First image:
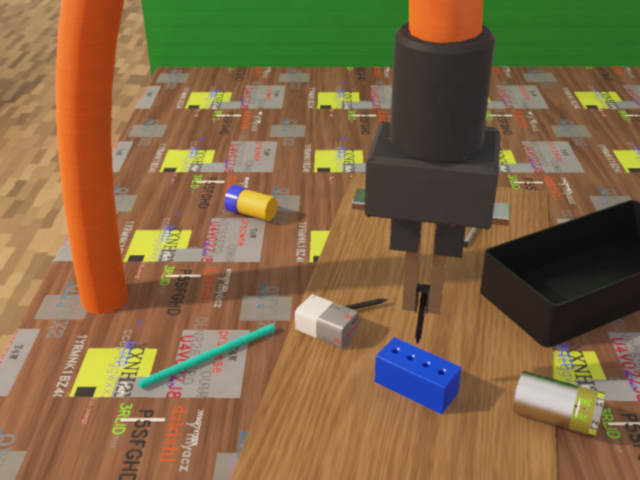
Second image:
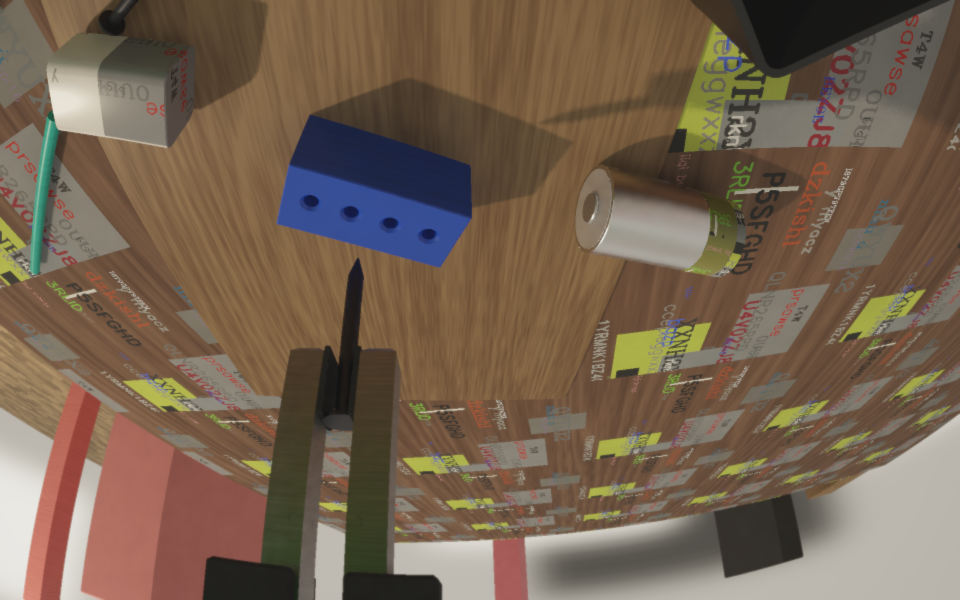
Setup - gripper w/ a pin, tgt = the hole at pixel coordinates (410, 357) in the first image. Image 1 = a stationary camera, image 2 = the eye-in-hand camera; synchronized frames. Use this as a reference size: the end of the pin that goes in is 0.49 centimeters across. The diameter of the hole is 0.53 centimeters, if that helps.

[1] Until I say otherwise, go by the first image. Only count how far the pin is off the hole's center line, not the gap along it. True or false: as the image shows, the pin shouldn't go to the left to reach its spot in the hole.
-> False
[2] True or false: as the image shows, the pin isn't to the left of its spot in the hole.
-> True
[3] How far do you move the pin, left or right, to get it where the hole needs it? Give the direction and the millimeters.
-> 4.1 mm left
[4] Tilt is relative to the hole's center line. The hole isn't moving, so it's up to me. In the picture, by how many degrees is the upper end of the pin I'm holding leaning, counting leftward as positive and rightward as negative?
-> -2°
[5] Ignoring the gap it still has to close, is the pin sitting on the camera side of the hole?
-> Yes
